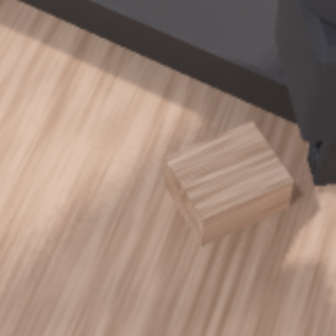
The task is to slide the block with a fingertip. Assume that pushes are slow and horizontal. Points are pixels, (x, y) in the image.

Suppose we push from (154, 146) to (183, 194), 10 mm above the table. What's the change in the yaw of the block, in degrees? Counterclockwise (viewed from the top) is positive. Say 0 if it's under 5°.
35
